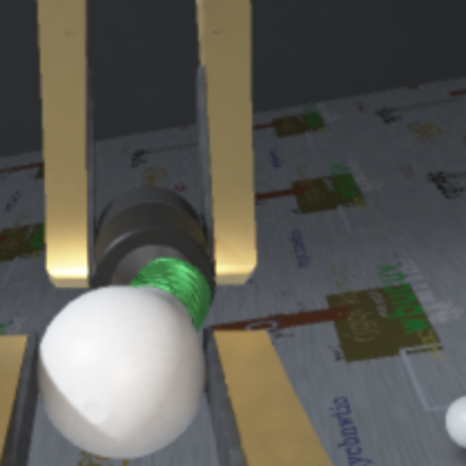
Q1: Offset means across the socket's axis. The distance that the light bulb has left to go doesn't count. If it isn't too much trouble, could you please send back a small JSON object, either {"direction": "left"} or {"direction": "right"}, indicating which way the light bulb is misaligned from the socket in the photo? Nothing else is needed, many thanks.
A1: {"direction": "right"}
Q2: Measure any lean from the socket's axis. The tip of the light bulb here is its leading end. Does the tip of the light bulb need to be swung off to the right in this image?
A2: No.
